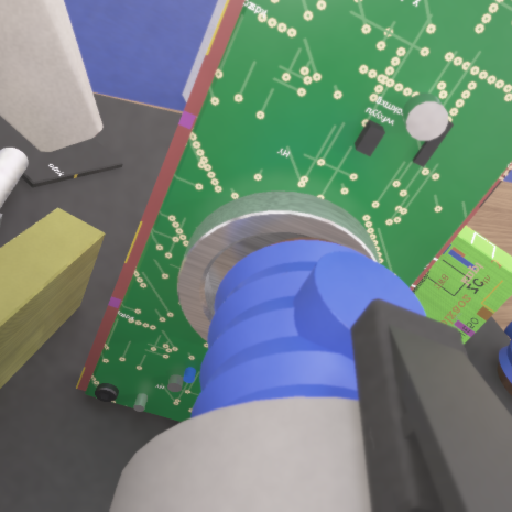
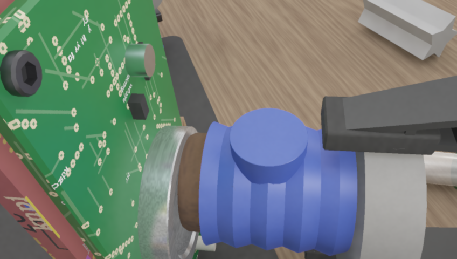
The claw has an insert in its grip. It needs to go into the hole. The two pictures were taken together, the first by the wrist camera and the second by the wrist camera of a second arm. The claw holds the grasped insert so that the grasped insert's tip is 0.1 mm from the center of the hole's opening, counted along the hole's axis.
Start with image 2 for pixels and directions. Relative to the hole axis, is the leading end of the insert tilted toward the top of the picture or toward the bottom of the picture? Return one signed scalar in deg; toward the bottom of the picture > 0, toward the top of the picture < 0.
0
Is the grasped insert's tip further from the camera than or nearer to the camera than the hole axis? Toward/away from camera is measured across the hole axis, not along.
nearer
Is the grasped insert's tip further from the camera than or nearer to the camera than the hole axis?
nearer
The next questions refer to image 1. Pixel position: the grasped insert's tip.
(305, 290)
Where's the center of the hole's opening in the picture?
(280, 298)
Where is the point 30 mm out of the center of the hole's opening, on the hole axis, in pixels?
(275, 416)
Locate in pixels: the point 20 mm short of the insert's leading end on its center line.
(306, 362)
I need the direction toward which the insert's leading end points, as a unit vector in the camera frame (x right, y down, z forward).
[0.00, -0.55, 0.84]
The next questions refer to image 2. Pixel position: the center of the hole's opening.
(189, 199)
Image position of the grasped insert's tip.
(190, 180)
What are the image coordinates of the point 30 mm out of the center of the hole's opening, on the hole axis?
(284, 205)
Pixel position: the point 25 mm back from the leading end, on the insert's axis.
(269, 185)
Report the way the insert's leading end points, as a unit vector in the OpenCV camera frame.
[-0.99, -0.04, 0.14]
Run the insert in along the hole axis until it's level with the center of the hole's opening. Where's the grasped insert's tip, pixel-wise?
(189, 180)
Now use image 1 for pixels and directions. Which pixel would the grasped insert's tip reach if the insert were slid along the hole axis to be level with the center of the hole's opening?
(305, 290)
